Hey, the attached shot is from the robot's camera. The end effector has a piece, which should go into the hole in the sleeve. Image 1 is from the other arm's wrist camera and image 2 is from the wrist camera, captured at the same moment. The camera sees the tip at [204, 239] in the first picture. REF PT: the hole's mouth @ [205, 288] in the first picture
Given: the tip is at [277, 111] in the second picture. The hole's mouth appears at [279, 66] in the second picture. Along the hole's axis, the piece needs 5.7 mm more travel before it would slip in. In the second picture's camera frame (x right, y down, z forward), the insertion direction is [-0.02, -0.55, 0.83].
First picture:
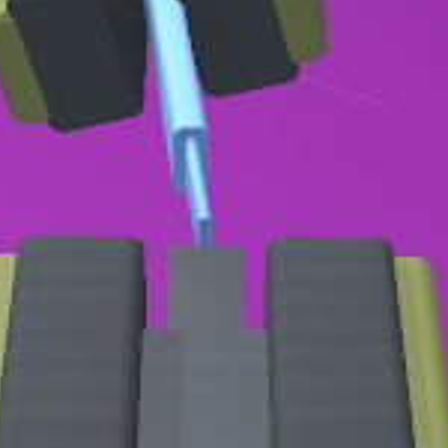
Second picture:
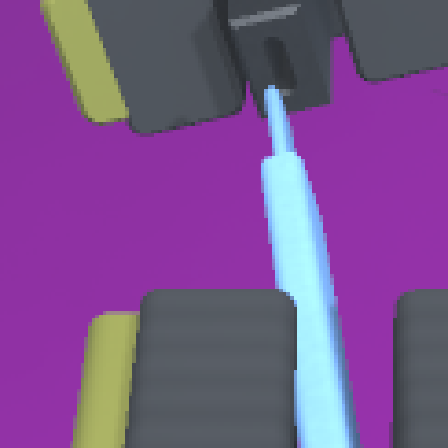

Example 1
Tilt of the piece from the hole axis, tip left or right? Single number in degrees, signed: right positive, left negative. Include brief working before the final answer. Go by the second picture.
Tip at [277, 111]
30 mm back along its center line: [321, 388]
If it were straight, that would be at [264, 405]
The difference has a component of 56.3 px right
At about 18.25 px/mm, that's 56.3 / 18.25 = 3.1 mm
Its back end leans asin(3.1 / 30) = 6° that way, so its tip points left
So: -6
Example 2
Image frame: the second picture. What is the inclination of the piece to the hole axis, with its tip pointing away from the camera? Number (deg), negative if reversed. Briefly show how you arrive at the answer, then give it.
Tip at [277, 111]
30 mm back along its center line: [321, 388]
If it were straight, that would be at [264, 405]
The difference has a component of 17.2 px toward the camera
At about 14.49 px/mm, that's 17.2 / 14.49 = 1.2 mm
Its back end leans asin(1.2 / 30) = 2° that way, so its tip points away from the camera
So: 2
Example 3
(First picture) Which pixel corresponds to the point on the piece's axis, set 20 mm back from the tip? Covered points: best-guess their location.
[178, 91]
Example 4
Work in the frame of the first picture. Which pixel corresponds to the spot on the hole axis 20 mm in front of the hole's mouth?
[206, 131]
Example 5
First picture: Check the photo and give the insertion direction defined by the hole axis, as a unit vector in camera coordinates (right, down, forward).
[0.01, 0.55, -0.83]
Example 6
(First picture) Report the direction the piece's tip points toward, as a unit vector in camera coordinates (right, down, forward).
[0.12, 0.55, -0.82]
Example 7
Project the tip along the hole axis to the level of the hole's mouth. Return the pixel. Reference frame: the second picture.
[280, 65]
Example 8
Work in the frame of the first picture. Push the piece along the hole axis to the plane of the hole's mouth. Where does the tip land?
[204, 287]
